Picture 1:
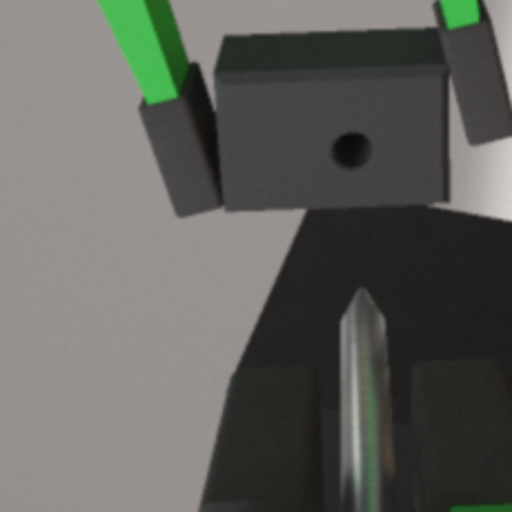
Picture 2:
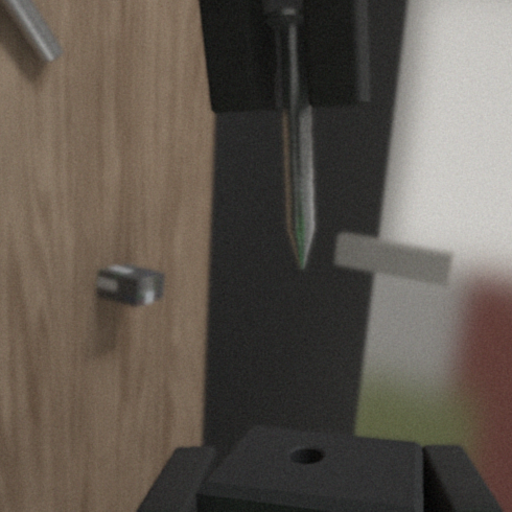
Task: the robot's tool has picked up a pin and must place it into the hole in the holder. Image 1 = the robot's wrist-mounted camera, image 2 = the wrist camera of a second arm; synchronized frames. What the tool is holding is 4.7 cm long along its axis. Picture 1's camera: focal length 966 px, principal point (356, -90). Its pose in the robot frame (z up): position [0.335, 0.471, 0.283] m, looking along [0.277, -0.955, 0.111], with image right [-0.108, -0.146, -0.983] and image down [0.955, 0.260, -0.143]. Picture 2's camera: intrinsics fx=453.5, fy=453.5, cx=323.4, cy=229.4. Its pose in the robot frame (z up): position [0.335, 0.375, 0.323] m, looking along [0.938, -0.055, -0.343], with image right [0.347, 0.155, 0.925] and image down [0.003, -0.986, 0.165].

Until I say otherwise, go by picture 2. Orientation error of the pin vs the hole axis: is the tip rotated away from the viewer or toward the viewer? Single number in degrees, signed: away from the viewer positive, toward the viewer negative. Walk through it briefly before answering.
Tip at (302, 268)
30 mm back along its center line: (297, 114)
If it were straight, that would be at (302, 118)
The difference has a component of 4.8 px toward the viewer
At about 1.29 px/mm, that's 4.8 / 1.29 = 3.7 mm
Its rear end leans asin(3.7 / 30) = 7° that way, so its tip points away from the viewer
=> 7
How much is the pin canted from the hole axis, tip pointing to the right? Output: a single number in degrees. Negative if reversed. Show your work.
Tip at (302, 268)
30 mm back along its center line: (297, 114)
If it were straight, that would be at (302, 118)
The difference has a component of 5.2 px to the left
At about 5.13 px/mm, that's 5.2 / 5.13 = 1.0 mm
Its rear end leans asin(1.0 / 30) = 2° that way, so its tip points to the right
=> 2
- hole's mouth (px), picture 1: (353, 151)
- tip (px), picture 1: (361, 290)
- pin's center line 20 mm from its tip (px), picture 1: (365, 387)
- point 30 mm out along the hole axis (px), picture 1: (356, 262)
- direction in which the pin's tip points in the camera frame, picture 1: [-0.01, -0.15, 0.99]
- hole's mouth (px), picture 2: (306, 454)
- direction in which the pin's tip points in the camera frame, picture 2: [0.03, 0.99, 0.12]
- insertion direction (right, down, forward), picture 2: [0.00, 1.00, 0.00]
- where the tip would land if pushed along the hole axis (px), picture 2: (301, 456)
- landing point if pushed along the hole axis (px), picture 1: (356, 145)
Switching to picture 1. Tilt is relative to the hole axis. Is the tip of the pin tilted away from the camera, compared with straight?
Yes
